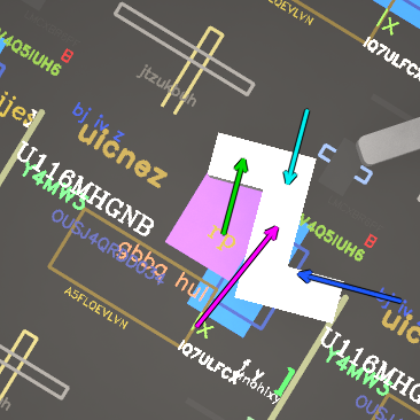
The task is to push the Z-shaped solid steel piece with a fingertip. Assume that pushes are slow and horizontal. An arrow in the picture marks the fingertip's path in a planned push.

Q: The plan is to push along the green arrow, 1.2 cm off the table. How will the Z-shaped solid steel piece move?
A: It slides, and turns clockwise by about 20° (seen from above).
